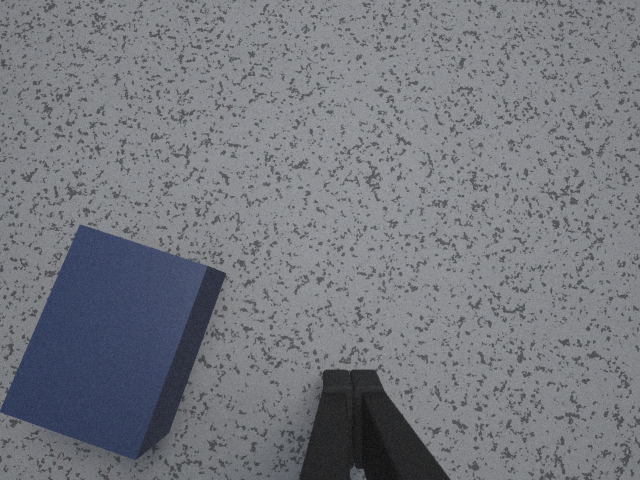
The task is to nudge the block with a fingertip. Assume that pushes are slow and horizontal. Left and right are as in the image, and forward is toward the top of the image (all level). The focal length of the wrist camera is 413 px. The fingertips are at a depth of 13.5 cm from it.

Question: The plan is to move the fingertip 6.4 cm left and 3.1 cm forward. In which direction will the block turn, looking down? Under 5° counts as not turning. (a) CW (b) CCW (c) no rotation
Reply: b
